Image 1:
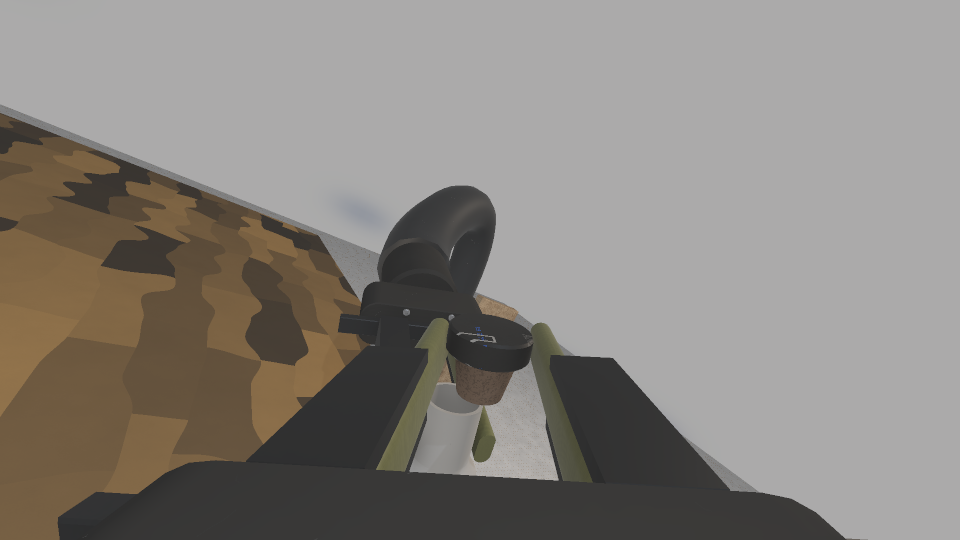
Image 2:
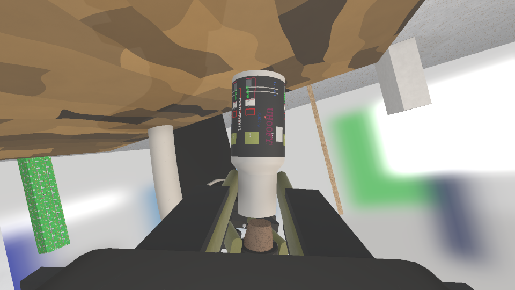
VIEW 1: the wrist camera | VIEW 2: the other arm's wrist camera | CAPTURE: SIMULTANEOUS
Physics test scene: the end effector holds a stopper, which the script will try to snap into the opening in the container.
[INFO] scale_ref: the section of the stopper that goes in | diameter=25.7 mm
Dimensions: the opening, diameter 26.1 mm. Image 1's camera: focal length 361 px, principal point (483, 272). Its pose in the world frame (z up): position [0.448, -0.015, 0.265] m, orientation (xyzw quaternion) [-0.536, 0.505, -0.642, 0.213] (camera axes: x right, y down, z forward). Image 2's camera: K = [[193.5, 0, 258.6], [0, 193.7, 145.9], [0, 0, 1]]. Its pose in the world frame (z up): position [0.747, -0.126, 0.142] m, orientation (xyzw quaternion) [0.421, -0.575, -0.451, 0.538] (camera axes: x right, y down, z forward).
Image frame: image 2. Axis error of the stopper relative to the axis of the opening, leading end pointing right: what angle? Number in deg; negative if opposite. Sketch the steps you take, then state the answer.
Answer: Leading end at (259, 222)
20 mm back along its center line: (258, 245)
If it were straight, that would be at (259, 245)
The difference has a component of 1.5 px left
At about 1.13 px/mm, that's 1.5 / 1.13 = 1.3 mm
Its tail end leans asin(1.3 / 20) = 4° that way, so its leading end points right
Final answer: +4

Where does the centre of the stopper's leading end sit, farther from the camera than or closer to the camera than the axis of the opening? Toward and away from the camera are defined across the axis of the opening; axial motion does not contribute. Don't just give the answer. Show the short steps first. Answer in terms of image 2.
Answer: Image 2: leading end at (259, 222), opening at (257, 211)
Image 1: leading end at (479, 392), opening at (454, 397)
Let g be the gap along the axis, d the offset away from image 2's camera, and s the offset to the right in image 2
s ≈ 2.5 mm
In image 2 it looks 9.3 mm out along the axis: 0.96 g - 0.29 d = 9.3
In image 1 it looks 9.8 mm across the axis (right is positive): 0.34 d + 0.94 s = 9.8
Solving: g = 16.3 mm, d = 21.9 mm
Final answer: farther

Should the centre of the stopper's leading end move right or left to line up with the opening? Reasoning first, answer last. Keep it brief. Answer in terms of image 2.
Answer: Leading end at (259, 222), opening at (257, 211)
Gap along the axis ≈ 16.4 mm
Pushed straight in, it lands at (260, 203)
Its miss has a component of 3.1 px right
Scale that way ≈ 1.2 px/mm
Offset = 3.1 / 1.2 = 2.6 mm
Final answer: left

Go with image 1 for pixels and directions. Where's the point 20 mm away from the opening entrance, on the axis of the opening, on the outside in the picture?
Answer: (463, 360)

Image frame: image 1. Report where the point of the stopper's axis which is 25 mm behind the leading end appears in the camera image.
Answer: (490, 338)

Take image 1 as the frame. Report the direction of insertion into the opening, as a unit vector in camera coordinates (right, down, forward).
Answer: [-0.24, 0.96, 0.16]

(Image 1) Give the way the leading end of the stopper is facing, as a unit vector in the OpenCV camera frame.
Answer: [-0.18, 0.96, 0.20]

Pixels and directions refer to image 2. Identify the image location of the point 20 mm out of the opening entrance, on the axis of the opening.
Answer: (256, 237)

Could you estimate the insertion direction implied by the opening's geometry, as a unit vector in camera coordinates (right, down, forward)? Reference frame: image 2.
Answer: [0.01, -1.00, 0.03]

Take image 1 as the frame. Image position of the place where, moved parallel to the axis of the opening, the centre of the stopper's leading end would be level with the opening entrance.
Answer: (470, 425)

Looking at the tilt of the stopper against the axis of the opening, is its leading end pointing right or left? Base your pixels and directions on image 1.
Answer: right

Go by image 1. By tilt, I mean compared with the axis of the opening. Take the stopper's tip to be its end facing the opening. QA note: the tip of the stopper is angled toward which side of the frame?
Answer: Right
